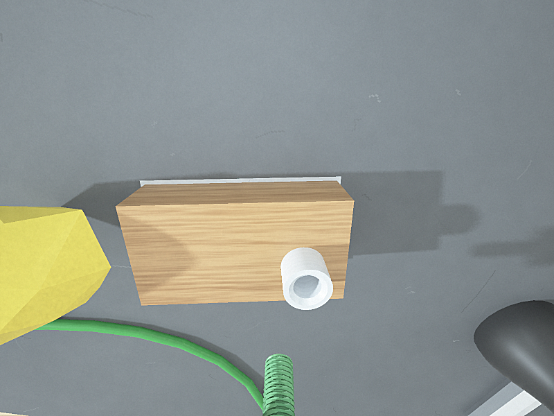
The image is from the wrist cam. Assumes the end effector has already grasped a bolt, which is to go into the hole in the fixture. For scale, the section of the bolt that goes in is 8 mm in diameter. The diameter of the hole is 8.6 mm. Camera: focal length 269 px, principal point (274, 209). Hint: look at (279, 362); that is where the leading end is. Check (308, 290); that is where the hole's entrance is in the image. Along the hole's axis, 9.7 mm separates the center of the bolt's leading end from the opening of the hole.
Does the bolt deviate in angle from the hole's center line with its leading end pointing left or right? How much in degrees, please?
4° right
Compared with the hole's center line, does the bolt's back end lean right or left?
Left
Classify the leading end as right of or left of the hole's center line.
Left
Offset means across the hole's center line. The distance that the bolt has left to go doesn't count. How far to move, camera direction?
16 mm toward the camera.
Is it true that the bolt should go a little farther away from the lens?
No
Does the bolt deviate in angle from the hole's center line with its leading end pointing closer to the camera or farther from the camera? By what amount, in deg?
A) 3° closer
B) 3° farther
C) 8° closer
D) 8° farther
A
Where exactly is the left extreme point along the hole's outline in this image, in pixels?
(293, 292)
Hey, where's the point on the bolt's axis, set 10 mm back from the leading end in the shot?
(278, 399)
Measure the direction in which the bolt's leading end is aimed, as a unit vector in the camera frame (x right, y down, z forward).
[0.02, -0.44, 0.90]
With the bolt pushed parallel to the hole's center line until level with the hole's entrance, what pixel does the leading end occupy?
(277, 334)
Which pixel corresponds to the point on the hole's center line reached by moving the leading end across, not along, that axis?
(313, 315)
